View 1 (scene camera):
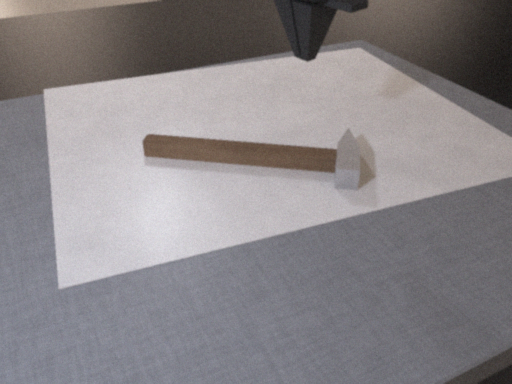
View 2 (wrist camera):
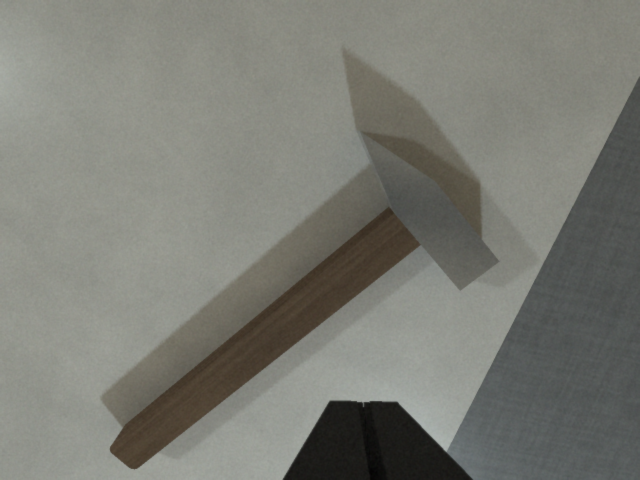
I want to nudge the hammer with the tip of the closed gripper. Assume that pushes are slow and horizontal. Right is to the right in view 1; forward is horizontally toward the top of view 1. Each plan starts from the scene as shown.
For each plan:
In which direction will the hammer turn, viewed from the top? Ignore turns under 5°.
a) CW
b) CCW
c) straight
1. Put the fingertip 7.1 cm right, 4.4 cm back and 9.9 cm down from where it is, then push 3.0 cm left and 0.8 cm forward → a
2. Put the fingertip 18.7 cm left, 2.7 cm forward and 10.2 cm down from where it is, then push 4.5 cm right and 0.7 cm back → c
